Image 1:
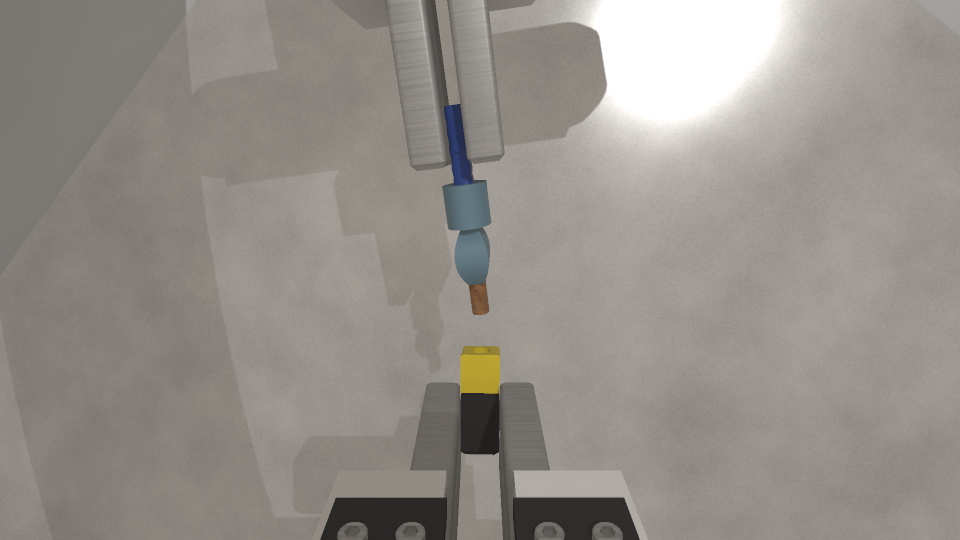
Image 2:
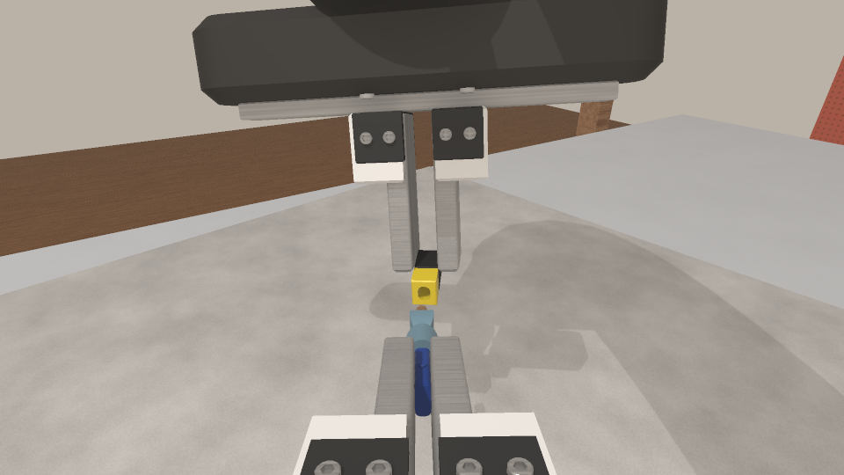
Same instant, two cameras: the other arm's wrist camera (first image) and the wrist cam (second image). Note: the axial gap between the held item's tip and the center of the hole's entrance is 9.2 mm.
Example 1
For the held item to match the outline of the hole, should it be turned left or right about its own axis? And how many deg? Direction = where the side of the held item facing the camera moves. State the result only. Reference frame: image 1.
right, 1 deg
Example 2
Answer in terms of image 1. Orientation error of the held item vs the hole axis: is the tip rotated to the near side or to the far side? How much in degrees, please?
far side, 10 deg
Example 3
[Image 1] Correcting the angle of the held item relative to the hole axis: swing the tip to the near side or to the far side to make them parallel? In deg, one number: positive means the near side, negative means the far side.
10
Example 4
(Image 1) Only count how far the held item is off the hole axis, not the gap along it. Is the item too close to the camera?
No.
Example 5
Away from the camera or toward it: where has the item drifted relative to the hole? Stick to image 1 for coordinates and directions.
Away from it
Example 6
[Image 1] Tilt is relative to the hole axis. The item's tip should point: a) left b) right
a
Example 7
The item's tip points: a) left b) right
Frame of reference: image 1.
b
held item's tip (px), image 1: [481, 311]
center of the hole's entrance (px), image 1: [480, 350]
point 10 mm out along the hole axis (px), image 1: [481, 309]
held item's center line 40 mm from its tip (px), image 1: [459, 143]
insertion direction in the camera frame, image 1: [-0.01, 1.00, 0.06]
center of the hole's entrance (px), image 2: [424, 293]
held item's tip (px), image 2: [421, 312]
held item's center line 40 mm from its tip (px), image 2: [422, 381]
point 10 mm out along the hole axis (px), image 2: [420, 310]
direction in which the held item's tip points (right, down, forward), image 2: [-0.01, -0.30, 0.96]
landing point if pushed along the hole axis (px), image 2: [424, 297]
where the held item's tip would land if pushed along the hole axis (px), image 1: [480, 348]
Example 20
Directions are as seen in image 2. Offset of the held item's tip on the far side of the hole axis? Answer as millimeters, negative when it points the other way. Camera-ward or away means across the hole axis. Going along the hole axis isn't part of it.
1.5
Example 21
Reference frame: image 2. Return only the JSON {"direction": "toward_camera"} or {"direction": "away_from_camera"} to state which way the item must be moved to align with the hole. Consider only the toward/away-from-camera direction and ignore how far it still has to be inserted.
{"direction": "toward_camera"}
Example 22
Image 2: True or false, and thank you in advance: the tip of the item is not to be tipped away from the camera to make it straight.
True
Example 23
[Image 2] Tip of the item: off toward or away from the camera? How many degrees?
Away, 11°
